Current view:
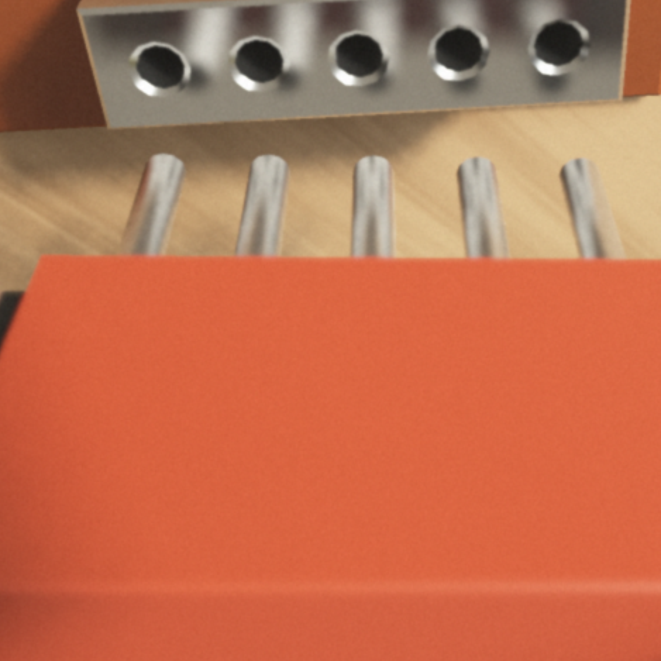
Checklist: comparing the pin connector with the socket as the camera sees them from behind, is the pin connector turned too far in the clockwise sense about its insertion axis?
Yes

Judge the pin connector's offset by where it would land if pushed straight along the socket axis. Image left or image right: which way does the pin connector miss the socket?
Image right

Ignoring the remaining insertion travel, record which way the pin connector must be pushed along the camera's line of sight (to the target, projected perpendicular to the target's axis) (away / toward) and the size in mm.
Toward, 5.9 mm

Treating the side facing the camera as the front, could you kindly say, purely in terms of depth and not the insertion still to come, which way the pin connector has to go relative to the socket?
Toward the front

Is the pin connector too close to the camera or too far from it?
Too far
